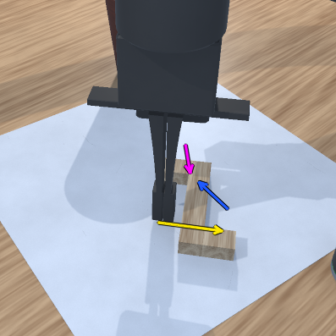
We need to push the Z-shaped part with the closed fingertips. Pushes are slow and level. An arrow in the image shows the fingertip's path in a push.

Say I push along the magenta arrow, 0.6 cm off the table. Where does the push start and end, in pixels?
From (185, 145) to (190, 172)

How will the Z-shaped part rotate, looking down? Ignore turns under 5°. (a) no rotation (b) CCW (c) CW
a
